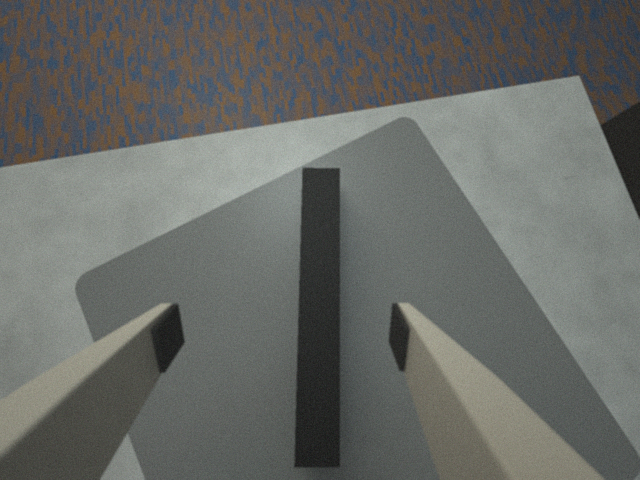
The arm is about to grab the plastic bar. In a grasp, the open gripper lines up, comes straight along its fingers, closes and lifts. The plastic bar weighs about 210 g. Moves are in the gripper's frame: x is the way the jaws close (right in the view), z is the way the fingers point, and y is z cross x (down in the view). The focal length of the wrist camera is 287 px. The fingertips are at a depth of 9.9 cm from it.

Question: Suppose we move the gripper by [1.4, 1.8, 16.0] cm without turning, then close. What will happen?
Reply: It's held firmly, and lifts cleanly.

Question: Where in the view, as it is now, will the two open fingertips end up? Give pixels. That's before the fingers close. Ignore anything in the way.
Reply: [280, 233] and [360, 233]

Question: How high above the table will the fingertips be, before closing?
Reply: 1.1 cm
